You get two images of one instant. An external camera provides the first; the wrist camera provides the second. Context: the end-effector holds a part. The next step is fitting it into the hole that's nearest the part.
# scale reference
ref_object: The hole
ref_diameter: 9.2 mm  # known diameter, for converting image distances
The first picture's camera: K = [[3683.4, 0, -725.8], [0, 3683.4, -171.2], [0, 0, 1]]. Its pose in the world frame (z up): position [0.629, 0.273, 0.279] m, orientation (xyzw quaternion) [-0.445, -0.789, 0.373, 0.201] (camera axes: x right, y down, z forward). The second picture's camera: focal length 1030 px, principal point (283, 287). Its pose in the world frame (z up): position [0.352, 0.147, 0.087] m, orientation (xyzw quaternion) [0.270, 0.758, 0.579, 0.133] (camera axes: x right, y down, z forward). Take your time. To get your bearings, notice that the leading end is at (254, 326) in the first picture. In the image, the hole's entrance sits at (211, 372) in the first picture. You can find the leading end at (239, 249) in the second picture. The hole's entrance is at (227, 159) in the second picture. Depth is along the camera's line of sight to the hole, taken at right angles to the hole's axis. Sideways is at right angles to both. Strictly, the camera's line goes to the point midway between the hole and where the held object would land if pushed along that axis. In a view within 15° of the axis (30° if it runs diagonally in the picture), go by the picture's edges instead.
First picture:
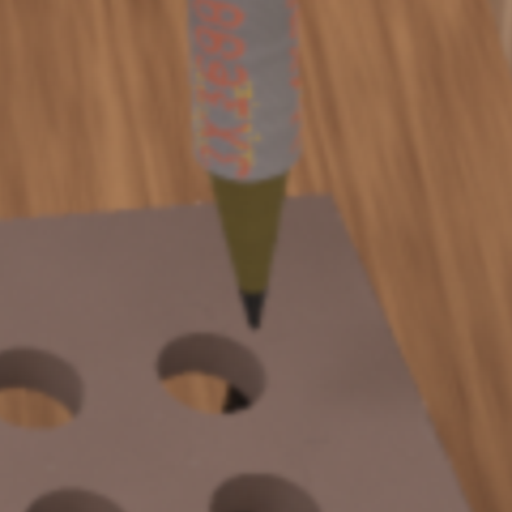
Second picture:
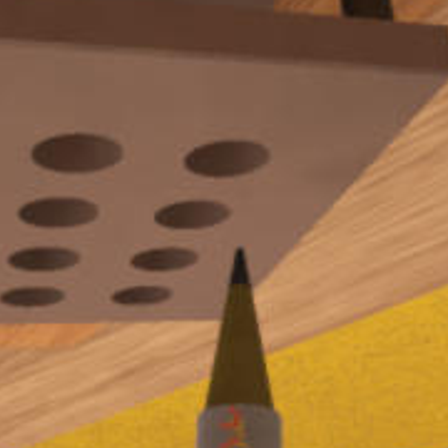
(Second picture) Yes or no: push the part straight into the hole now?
No. Swing the part's rear end 5.4 deg right and 10.1 deg farther from the camera, pivoting on its leading end. Move the part 3.4 mm closer to the camera. Then push it straight in.
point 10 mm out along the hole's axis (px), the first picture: (229, 292)
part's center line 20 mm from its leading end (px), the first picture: (247, 137)
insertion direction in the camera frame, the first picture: [0.01, 0.77, 0.64]
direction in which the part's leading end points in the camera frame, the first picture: [0.17, 0.83, 0.53]
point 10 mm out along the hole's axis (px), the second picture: (236, 248)
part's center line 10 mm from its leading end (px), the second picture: (239, 335)
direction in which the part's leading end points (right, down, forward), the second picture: [-0.02, -0.89, 0.46]
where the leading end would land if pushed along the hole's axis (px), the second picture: (231, 172)
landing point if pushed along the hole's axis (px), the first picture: (237, 399)
